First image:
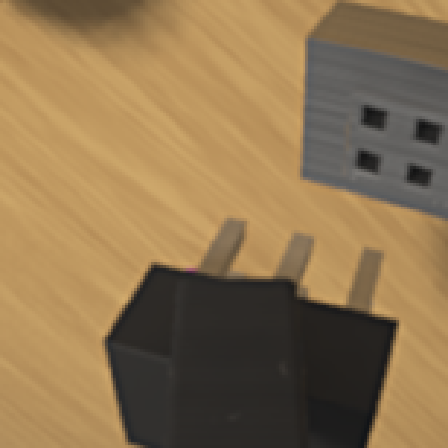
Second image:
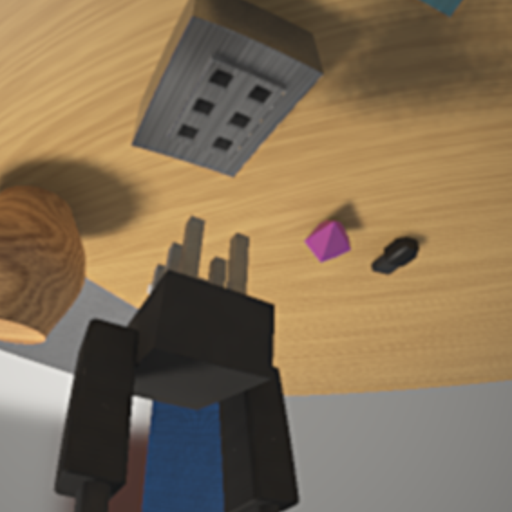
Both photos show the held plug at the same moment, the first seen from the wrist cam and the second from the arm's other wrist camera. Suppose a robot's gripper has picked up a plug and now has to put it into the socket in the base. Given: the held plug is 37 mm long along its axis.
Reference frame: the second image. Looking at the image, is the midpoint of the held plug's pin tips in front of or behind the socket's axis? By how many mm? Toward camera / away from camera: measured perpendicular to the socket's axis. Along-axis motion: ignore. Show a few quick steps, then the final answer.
The second image: leading end at (198, 254), socket at (222, 115)
The first image: leading end at (301, 268), socket at (422, 156)
Let g be the gap along the axis, d the offset away from the second image's camera, and s the offset to the right in the second image
s ≈ -4.6 mm
In the second image it looks 36.7 mm out along the axis: 0.67 g + 0.75 d + 0.02 s = 36.7
In the first image it looks -12.9 mm across the axis (right is positive): -0.86 d + 0.5 s = -12.9
Solving: g = 41.1 mm, d = 12.3 mm
So: behind, 12.3 mm

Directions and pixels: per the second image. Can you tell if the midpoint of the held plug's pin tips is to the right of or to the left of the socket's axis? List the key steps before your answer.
Leading end at (198, 254), socket at (222, 115)
Gap along the axis ≈ 41.5 mm
Pushed straight in, it lands at (206, 142)
Its miss has a component of 15.1 px to the left
Scale that way ≈ 3.27 px/mm
Offset = 15.1 / 3.27 = 4.6 mm
So: left

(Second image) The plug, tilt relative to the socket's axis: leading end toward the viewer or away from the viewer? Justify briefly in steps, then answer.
If it were straight, the plug would be seen about 62° from end-on
It's seen about 55° from end-on
Its back end leans 62 - 55 = 7° toward the viewer, so its leading end points away from the viewer
So: away

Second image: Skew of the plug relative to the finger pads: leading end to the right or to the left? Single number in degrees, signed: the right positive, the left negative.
0
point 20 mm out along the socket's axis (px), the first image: (401, 212)
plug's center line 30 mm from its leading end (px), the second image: (184, 359)
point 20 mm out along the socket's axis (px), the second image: (220, 164)
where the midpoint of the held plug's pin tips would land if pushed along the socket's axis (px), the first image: (365, 143)
